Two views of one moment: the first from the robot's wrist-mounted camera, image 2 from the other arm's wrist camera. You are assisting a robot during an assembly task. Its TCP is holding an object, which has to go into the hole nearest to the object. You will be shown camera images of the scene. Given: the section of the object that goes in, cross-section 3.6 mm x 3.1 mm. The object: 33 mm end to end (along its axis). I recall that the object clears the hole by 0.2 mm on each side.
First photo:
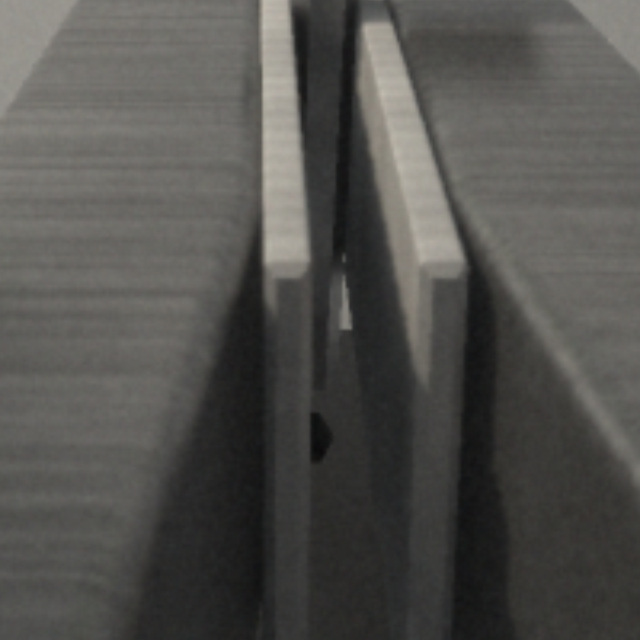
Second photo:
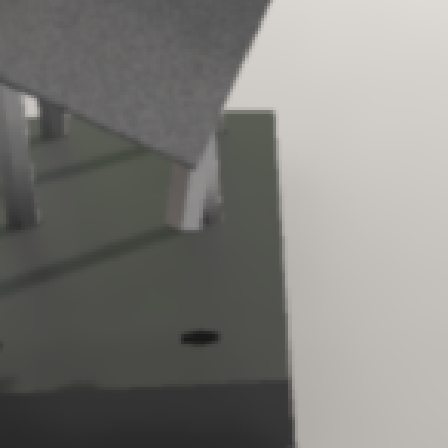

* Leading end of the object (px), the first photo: (309, 373)
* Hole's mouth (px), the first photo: (305, 436)
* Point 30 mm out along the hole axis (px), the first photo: (321, 181)
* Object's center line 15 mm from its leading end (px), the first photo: (317, 191)
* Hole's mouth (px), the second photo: (200, 337)
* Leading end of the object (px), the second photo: (182, 226)
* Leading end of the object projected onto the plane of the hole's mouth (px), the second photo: (192, 338)
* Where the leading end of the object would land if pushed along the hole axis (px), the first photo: (304, 446)
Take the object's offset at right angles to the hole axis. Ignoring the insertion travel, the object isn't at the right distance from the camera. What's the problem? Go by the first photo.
It's too close to the camera.
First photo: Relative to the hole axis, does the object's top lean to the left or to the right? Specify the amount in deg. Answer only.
1° left
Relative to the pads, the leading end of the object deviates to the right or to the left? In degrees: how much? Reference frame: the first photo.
1° left
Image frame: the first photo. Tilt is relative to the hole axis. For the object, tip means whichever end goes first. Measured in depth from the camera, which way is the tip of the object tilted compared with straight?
Toward the camera
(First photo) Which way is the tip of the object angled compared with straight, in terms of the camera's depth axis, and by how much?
Toward the camera, 14°
